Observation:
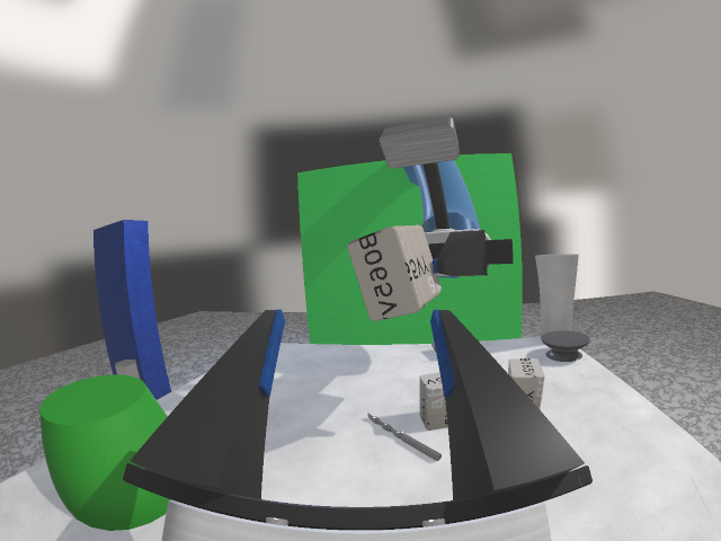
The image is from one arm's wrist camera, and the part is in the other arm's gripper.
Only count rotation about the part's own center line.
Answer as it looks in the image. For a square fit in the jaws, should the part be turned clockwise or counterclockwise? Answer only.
Clockwise

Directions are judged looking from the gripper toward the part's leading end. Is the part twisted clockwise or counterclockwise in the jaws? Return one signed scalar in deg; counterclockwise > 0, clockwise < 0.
-14
